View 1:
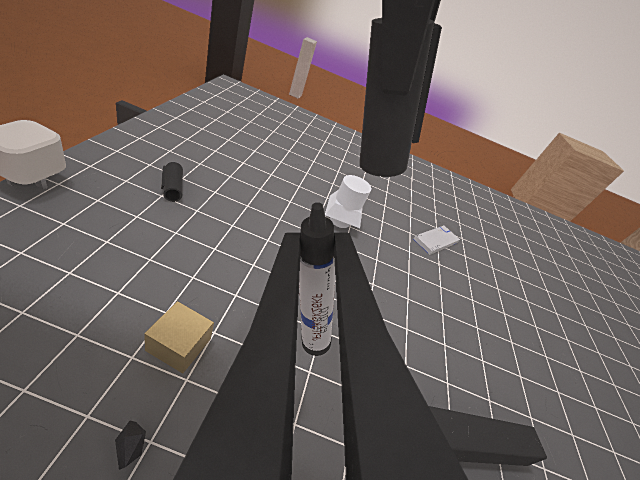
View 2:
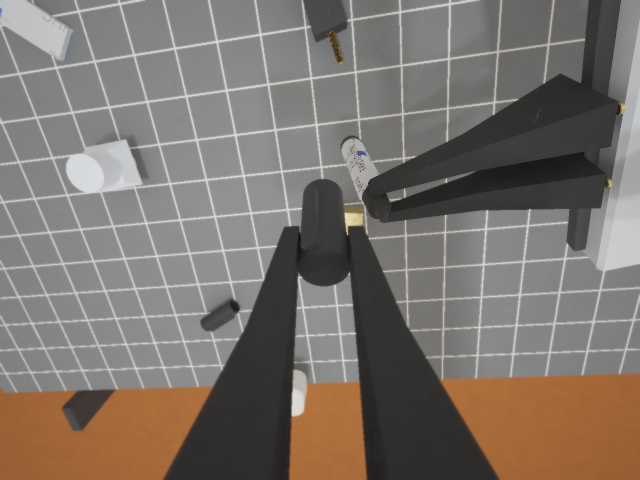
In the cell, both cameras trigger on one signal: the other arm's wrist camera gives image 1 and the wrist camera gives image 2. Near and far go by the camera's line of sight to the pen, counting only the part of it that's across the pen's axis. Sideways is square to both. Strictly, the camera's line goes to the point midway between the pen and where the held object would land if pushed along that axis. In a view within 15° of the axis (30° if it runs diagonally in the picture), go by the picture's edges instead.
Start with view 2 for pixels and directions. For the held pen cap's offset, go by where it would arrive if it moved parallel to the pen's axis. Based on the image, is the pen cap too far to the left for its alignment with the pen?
Yes

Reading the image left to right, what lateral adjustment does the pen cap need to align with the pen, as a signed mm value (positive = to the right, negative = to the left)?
+23 mm

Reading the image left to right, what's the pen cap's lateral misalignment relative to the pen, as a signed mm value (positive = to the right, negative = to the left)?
-23 mm

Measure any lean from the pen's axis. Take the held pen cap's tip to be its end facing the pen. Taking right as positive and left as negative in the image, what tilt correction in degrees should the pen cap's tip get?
-6°

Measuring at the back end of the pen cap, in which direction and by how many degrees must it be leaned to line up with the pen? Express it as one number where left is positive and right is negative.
-6°

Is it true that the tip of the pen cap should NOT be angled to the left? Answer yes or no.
no

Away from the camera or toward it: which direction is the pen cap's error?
Toward the camera.
